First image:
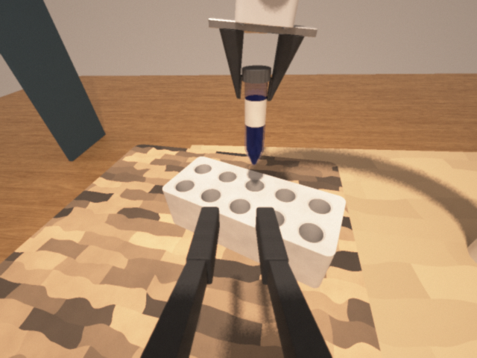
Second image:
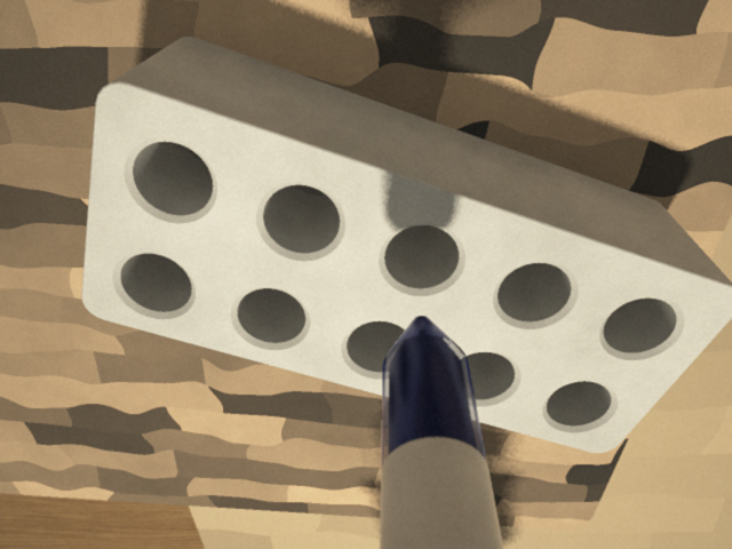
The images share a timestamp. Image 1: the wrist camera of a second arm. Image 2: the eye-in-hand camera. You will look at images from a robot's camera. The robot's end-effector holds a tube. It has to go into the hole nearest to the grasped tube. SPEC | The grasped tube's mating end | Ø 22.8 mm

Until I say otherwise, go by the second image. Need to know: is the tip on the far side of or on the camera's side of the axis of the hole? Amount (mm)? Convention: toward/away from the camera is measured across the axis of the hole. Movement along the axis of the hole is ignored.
Far side, 0.1 mm
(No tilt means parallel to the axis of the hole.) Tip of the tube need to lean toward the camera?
Yes
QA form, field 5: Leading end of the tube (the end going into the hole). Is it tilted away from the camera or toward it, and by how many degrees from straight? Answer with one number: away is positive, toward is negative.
2°
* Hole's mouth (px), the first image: (254, 184)
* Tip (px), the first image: (253, 163)
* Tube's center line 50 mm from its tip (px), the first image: (254, 126)
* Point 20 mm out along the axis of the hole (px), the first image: (255, 172)
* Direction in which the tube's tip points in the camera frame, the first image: [0.02, 0.79, 0.61]
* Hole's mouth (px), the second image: (421, 261)
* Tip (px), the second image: (421, 323)
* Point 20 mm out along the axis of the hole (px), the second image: (424, 294)
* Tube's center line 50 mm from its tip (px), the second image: (433, 458)
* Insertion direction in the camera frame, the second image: [0.04, -0.55, 0.84]
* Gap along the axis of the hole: 34.5 mm
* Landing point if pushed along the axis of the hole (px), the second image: (416, 261)
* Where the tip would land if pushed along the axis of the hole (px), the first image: (253, 184)
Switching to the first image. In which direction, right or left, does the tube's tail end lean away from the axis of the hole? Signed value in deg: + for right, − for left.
0
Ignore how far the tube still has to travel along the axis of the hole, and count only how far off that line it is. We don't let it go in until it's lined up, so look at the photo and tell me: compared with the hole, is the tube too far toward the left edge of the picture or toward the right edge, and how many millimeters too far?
Toward the left edge, 1.8 mm
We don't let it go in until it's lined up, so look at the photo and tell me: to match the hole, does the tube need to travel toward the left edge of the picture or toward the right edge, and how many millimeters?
Toward the right edge, 1.8 mm
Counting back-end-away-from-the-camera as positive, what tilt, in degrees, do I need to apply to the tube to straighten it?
-2 degrees
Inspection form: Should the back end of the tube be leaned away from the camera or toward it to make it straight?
The back end should be leaned 2° toward the camera.
